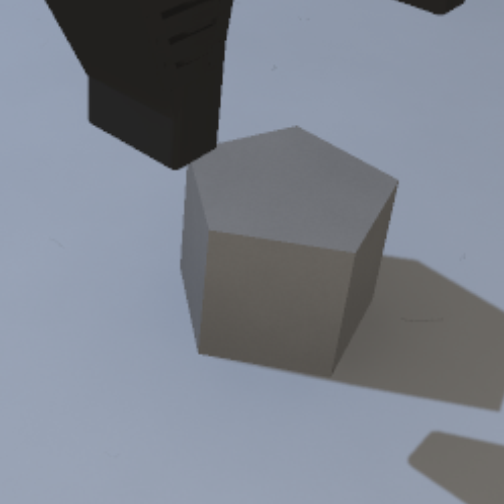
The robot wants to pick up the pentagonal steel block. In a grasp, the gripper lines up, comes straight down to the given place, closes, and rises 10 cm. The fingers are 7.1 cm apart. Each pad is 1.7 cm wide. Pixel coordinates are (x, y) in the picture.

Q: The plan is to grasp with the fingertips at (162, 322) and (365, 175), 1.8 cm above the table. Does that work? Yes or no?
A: Yes
